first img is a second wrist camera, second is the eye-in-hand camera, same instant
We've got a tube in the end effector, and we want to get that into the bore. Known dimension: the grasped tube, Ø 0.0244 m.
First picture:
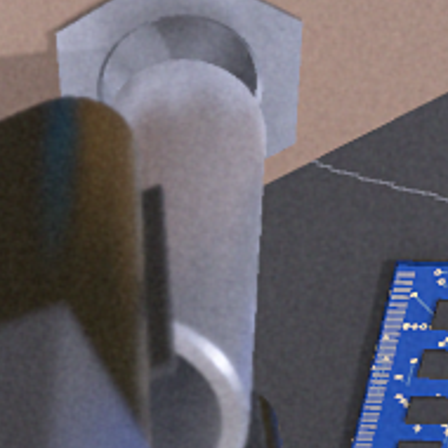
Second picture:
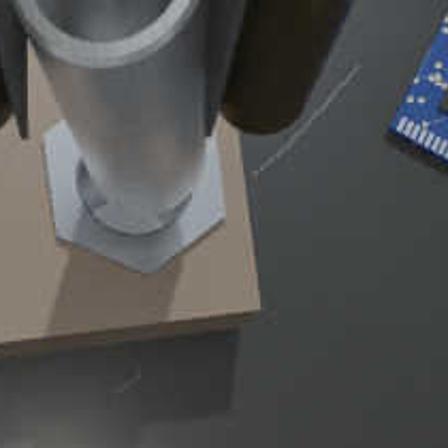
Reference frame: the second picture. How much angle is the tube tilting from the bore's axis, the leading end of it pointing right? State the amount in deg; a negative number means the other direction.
9
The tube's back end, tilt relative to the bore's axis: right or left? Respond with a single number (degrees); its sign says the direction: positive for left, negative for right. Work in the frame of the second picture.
9
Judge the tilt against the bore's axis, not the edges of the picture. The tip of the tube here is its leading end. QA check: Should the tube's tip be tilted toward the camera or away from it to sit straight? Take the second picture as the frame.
The tip should be tilted 7° toward the camera.
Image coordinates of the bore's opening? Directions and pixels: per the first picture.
(179, 90)
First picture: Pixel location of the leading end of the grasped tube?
(184, 135)
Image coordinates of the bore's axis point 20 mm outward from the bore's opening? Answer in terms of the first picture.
(187, 158)
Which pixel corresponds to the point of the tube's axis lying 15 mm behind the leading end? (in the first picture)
(175, 178)
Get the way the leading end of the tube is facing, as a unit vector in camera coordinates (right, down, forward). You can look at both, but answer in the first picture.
[0.14, -0.48, 0.87]
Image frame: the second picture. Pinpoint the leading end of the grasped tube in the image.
(146, 154)
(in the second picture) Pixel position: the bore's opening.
(135, 175)
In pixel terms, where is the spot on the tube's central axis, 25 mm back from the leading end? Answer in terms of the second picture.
(136, 105)
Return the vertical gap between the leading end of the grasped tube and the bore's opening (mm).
12.0
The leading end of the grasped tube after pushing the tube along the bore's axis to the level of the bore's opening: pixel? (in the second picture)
(139, 177)
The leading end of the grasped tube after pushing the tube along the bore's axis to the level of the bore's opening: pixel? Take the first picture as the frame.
(180, 96)
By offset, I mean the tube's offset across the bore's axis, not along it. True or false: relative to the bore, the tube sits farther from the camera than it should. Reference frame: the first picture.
True
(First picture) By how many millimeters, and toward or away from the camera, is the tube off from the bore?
1.1 mm away from the camera.
